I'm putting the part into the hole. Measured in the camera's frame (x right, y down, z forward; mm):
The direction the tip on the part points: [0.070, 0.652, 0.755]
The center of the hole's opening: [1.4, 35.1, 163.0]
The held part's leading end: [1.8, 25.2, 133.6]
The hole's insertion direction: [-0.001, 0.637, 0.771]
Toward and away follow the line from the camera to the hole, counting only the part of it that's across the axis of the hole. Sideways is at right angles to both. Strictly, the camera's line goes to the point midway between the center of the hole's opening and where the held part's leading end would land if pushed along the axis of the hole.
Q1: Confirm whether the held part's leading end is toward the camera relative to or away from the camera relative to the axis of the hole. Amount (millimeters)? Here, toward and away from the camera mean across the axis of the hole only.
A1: toward, 11 mm

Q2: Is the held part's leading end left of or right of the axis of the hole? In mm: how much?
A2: right, 1 mm

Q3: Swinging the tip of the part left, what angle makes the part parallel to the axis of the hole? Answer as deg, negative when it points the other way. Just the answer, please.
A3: 4

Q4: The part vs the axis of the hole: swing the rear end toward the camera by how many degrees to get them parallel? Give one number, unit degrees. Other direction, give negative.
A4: 1
